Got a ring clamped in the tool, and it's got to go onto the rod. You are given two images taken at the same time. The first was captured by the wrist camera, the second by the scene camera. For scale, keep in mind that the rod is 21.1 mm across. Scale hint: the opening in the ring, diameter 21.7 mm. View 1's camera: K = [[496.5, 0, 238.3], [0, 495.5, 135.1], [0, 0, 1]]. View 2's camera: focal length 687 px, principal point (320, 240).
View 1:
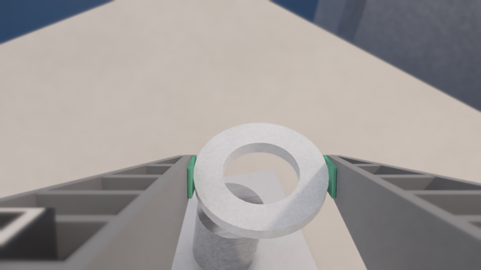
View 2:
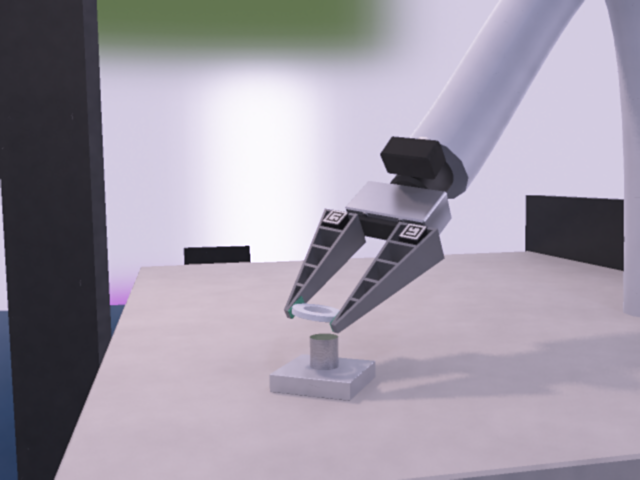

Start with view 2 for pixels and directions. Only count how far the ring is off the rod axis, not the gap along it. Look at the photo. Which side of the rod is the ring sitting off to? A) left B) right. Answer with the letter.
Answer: A

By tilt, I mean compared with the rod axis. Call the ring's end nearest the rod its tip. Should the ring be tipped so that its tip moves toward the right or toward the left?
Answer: Its tip should move toward the right.

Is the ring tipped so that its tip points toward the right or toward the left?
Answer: Its tip points toward the left.

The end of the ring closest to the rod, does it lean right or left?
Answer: It leans left.

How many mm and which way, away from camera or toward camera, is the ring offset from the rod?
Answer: 4.6 mm away from the camera.

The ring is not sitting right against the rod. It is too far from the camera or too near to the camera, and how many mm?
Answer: Too far from the camera, by 4.6 mm.
